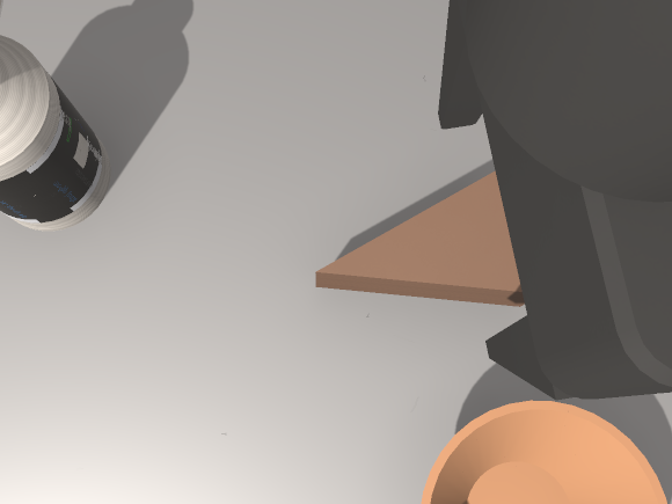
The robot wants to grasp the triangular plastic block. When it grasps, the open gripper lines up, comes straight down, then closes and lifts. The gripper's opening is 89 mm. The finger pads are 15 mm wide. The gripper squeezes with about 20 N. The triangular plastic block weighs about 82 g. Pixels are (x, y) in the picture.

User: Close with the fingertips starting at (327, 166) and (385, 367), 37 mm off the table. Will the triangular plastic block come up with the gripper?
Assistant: No.
